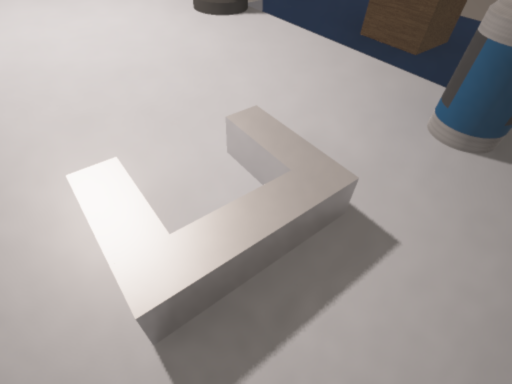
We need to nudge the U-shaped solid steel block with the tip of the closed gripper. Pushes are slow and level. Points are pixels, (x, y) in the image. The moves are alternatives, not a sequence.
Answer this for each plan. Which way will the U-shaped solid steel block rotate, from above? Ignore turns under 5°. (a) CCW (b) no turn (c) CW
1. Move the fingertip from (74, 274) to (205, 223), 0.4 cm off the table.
b
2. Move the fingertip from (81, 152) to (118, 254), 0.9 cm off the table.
a
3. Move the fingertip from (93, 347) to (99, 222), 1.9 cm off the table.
c
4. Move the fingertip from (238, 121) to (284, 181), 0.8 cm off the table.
c
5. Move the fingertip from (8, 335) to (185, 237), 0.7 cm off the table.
b
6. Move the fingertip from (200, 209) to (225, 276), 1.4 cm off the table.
a
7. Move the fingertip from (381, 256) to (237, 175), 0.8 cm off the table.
a
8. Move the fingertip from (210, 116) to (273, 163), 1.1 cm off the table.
c
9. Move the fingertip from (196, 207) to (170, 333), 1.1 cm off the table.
a
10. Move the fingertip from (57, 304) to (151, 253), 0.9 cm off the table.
b
